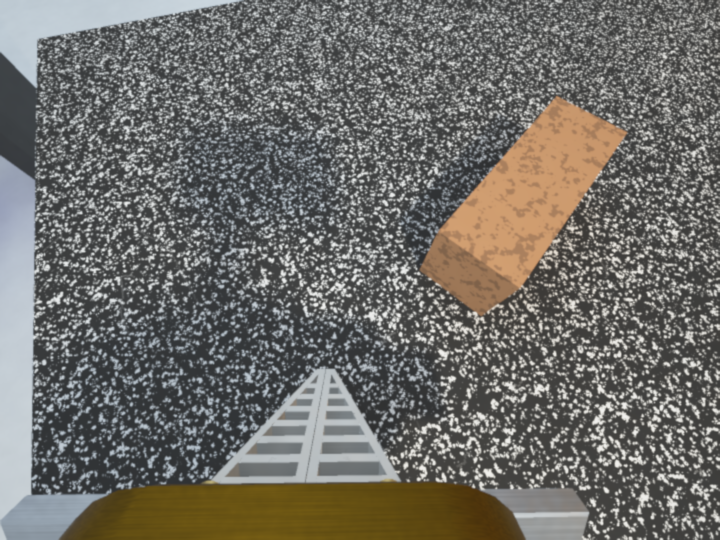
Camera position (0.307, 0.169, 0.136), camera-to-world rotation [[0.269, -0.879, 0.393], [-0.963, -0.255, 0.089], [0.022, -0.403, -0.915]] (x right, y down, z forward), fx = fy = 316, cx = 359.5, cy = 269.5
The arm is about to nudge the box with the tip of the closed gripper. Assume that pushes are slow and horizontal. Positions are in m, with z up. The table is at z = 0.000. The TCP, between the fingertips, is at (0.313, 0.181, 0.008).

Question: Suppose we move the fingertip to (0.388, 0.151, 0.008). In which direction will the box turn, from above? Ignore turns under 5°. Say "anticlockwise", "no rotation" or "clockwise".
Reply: clockwise
